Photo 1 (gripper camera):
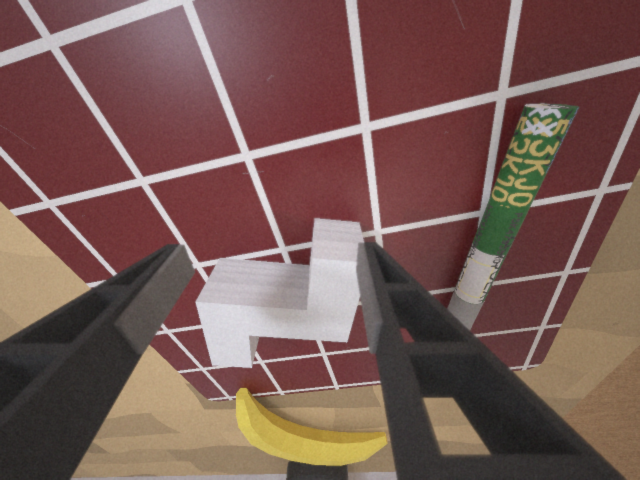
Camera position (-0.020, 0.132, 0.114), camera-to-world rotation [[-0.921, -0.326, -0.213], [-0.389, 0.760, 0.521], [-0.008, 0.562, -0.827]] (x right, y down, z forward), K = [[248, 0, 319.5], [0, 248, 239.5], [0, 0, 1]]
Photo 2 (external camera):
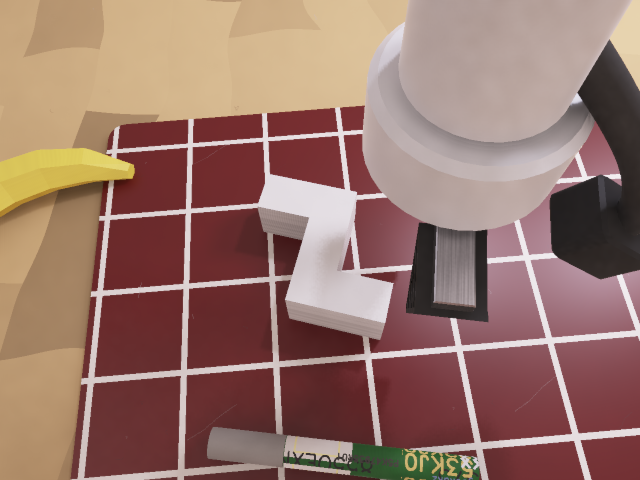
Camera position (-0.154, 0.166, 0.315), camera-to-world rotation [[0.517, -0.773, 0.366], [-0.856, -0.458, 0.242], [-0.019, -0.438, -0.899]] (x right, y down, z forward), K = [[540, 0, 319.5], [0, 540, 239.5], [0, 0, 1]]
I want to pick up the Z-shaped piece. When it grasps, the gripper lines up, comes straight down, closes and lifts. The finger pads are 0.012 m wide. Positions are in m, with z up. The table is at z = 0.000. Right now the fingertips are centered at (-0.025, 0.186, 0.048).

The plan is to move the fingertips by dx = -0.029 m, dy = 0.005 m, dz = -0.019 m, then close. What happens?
It's held firmly, and lifts cleanly.

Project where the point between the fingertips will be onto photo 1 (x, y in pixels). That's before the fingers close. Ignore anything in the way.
(341, 259)

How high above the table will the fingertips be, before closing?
0.029 m
